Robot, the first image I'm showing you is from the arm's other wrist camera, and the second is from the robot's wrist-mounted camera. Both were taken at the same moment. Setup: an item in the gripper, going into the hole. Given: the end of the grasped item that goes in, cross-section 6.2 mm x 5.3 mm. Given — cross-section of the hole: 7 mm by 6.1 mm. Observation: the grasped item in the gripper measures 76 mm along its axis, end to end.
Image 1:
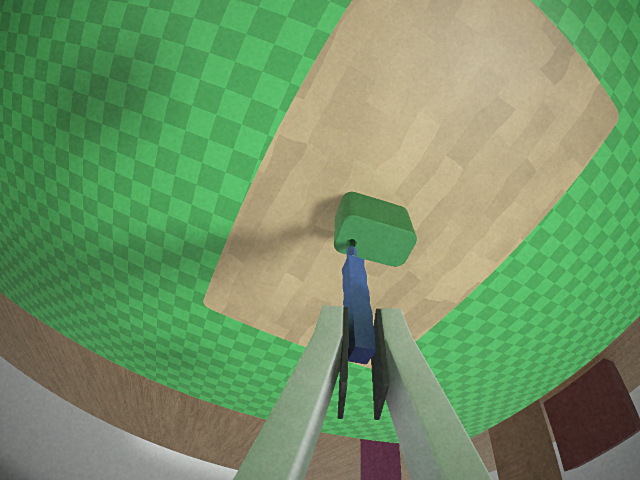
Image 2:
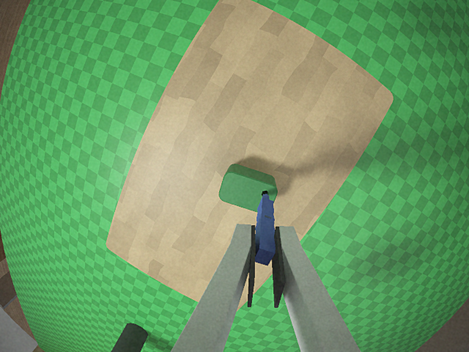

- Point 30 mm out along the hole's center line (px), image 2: [266, 208]
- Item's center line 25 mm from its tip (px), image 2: [265, 211]
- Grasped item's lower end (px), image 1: [351, 250]
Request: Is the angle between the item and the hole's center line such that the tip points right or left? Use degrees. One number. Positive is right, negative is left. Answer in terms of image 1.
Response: -2
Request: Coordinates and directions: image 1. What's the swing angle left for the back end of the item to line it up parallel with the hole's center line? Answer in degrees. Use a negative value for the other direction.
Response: 2
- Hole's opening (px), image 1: [351, 243]
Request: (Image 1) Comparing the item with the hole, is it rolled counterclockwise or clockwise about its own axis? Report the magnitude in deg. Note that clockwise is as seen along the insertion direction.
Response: Hard to tell from this view: probably between 26° clockwise and 3° counterclockwise. A closer look or another angle would help.
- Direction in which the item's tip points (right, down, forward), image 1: [0.01, -0.52, 0.85]
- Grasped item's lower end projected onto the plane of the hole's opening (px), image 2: [265, 194]
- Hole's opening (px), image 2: [265, 194]
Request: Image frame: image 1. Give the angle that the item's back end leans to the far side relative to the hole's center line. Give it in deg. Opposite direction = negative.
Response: -4
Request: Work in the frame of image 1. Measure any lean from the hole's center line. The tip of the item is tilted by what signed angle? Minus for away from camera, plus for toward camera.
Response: -4°
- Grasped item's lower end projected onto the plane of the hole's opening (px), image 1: [351, 243]
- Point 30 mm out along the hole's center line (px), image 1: [352, 277]
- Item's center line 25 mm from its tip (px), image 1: [354, 276]
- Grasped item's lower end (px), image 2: [265, 196]
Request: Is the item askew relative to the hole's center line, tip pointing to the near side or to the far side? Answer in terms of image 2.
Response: Near side
